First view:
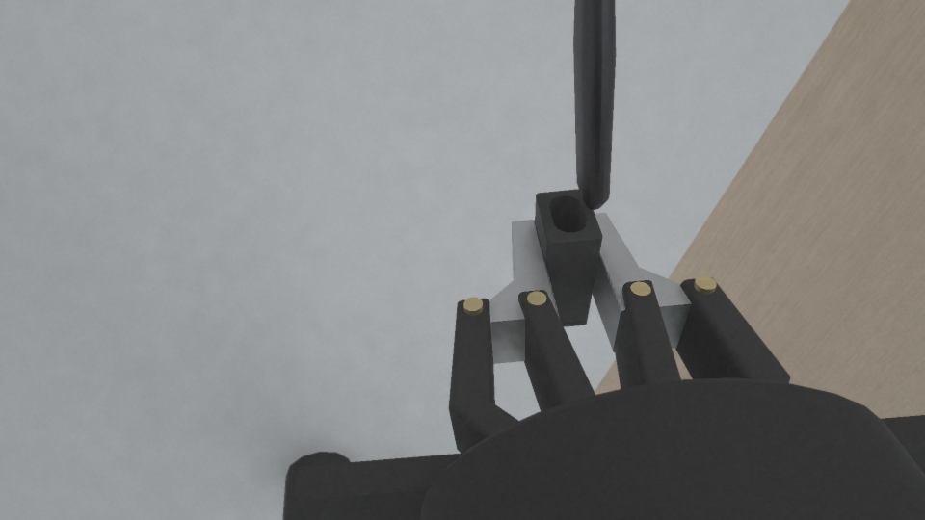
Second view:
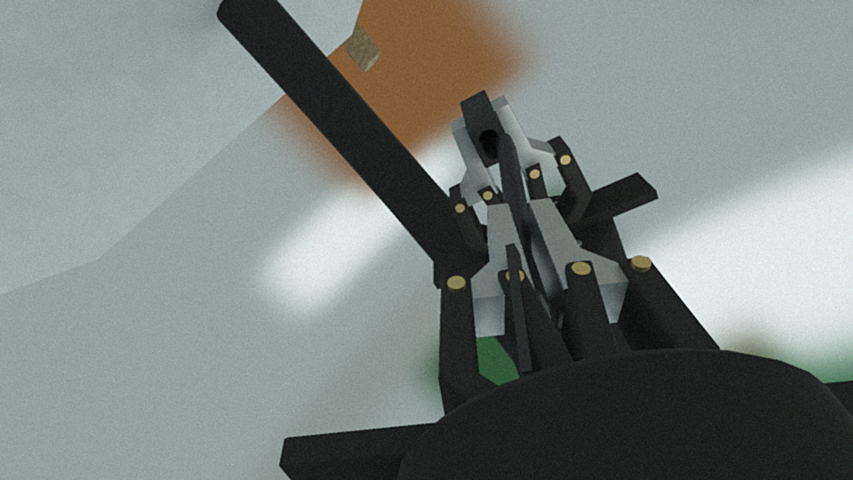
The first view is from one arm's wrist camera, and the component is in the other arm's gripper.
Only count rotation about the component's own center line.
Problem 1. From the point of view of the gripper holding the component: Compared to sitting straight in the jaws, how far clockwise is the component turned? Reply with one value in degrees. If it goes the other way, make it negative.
-22
